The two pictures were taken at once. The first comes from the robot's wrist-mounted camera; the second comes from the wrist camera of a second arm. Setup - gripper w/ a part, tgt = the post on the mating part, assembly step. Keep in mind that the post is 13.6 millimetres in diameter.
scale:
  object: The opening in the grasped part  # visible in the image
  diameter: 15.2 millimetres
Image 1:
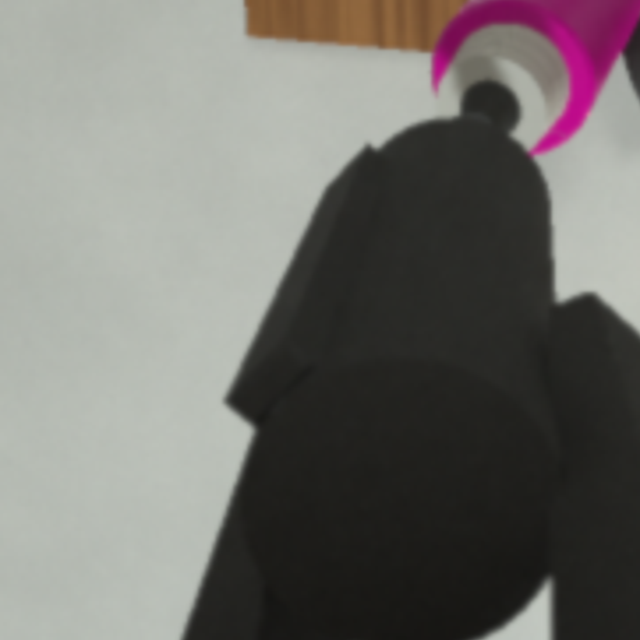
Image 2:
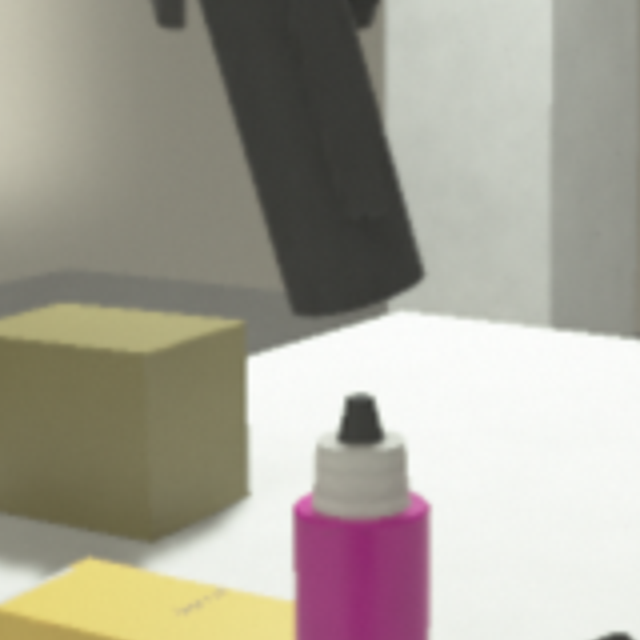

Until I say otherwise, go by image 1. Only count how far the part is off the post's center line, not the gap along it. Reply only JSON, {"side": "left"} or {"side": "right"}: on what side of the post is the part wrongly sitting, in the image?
{"side": "right"}
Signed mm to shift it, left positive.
1 mm
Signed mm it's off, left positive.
-1 mm
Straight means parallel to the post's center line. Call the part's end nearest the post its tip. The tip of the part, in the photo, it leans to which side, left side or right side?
left
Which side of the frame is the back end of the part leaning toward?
Right
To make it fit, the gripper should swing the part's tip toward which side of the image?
Right
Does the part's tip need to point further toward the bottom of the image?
No
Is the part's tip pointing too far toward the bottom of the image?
Yes
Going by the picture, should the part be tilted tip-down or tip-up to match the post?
tip-up
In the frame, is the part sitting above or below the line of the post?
Below
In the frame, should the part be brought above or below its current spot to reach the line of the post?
Above
